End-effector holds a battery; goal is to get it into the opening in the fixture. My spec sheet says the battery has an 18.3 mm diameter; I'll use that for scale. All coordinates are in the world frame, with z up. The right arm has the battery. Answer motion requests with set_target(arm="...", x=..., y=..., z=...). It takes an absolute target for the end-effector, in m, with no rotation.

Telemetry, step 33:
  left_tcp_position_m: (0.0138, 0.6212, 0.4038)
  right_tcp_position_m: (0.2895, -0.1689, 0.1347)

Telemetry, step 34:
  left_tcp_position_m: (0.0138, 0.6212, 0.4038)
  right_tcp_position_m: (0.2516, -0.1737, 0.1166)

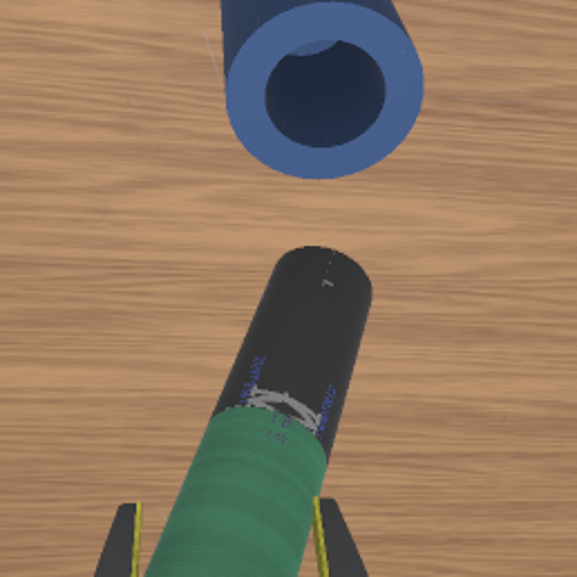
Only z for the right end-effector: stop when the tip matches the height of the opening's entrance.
set_target(arm="right", x=0.2516, y=-0.1737, z=0.1119)
